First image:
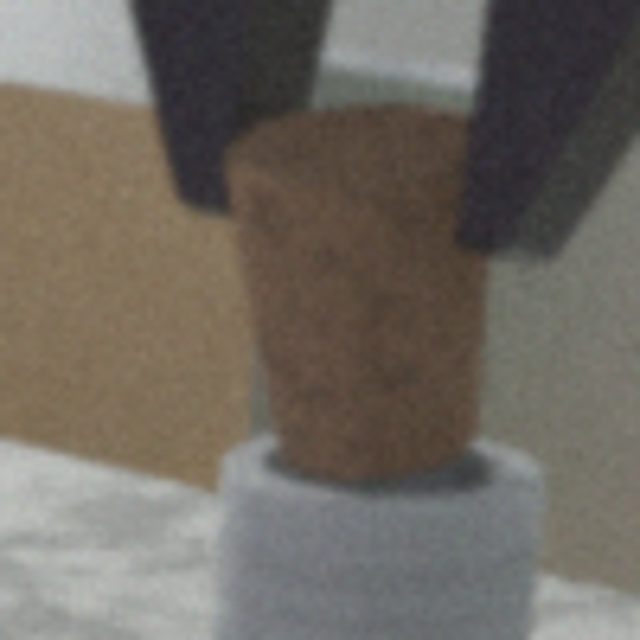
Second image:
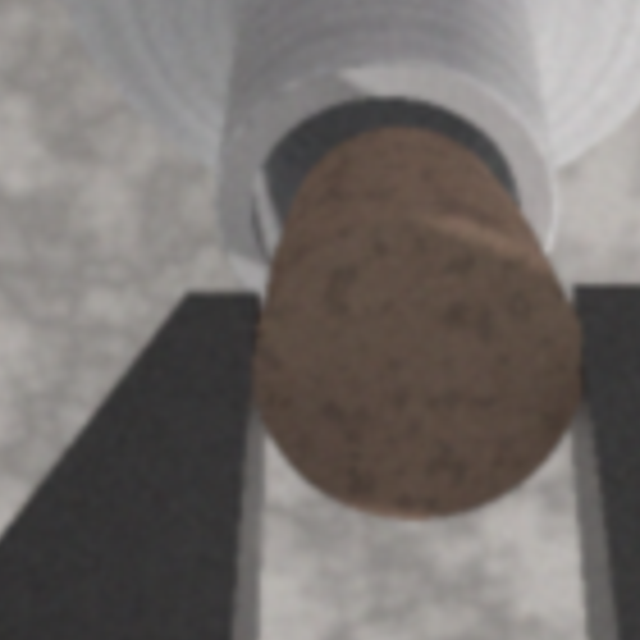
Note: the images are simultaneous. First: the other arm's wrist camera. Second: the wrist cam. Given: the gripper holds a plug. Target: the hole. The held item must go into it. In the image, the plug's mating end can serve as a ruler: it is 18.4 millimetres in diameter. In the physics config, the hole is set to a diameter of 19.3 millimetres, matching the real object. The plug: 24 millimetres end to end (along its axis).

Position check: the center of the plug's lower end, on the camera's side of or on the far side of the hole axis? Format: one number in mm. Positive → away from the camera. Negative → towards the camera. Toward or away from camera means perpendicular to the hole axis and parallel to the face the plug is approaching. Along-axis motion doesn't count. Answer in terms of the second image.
0.4
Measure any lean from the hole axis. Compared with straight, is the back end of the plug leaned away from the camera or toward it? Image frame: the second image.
Toward the camera
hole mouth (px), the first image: (385, 464)
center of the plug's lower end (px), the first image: (379, 437)
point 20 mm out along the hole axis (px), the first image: (404, 210)
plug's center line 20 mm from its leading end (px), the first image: (360, 195)
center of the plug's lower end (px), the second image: (398, 232)
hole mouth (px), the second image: (385, 213)
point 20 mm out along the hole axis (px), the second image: (386, 385)
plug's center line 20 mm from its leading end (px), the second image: (415, 344)
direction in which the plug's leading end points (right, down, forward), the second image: [-0.06, -0.31, 0.95]
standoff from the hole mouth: 1.9 mm
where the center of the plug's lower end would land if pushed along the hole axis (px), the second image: (398, 217)
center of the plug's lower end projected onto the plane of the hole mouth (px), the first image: (377, 462)
